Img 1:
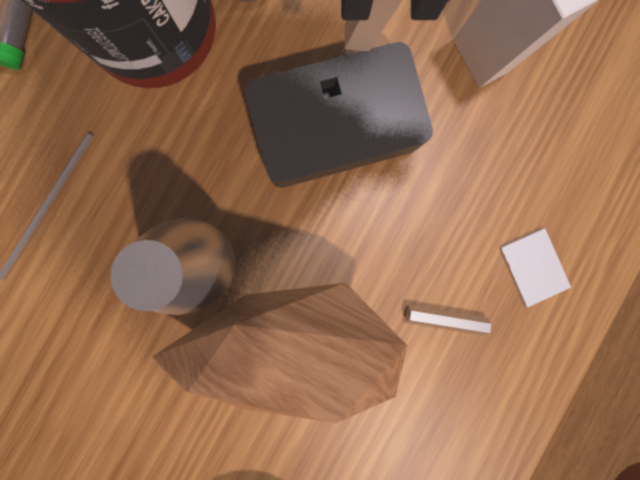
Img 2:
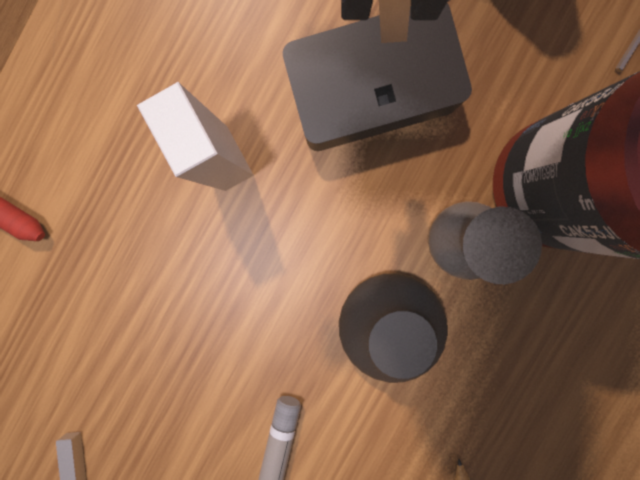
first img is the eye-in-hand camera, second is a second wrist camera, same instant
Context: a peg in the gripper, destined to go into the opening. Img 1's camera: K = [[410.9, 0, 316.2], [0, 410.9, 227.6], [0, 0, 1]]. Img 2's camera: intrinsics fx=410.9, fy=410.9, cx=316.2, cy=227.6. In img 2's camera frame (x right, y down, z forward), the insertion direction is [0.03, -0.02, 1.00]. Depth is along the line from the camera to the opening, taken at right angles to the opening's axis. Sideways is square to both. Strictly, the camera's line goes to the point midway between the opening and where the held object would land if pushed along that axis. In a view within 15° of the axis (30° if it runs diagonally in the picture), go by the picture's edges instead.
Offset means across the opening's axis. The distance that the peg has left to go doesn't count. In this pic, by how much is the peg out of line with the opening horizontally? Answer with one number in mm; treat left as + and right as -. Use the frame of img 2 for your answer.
+5.4 mm
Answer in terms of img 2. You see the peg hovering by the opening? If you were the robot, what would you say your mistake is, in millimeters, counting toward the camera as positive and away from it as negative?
-2.1 mm
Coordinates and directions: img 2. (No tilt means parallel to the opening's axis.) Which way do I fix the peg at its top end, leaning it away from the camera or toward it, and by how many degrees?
Away from the camera, 4°
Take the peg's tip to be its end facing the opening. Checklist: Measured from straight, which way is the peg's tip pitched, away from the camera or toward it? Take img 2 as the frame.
The tip is pitched 4° away from the camera.
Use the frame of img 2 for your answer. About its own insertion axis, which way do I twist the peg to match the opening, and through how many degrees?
Counterclockwise, through 15 degrees.
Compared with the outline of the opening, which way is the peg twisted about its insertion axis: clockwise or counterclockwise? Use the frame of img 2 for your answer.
It's twisted clockwise.
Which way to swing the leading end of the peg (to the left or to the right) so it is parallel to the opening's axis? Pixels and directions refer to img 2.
left
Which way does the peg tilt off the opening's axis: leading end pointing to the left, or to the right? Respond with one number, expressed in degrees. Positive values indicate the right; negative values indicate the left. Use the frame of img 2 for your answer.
+7
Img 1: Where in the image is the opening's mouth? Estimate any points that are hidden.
(330, 87)
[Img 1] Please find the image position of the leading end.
(356, 38)
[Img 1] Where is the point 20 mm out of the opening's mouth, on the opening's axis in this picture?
(334, 69)
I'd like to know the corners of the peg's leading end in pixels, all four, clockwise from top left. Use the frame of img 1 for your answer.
(345, 26), (367, 28), (367, 50), (345, 48)
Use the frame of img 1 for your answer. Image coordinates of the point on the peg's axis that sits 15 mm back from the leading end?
(371, 11)
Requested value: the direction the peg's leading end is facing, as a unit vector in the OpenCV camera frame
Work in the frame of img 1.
[-0.18, 0.04, 0.98]
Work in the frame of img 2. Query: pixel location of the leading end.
(394, 29)
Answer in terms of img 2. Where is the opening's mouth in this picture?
(385, 95)
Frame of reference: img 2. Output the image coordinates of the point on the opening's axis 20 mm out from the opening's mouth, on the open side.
(391, 79)
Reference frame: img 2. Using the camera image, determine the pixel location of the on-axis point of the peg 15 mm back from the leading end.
(394, 6)
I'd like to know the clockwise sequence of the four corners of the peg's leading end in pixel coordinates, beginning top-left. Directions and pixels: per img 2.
(382, 19), (405, 17), (405, 40), (382, 42)
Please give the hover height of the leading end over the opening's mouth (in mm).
53.6 mm
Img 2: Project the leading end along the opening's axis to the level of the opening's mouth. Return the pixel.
(375, 86)
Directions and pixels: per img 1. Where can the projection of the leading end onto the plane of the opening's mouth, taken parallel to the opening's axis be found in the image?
(340, 96)
